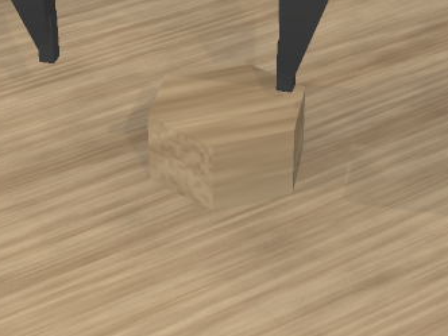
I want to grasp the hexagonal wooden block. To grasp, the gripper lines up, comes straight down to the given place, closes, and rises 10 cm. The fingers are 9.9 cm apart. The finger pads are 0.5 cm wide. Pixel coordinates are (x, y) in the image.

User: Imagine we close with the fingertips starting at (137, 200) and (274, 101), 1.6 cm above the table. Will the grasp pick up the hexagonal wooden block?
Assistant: Yes
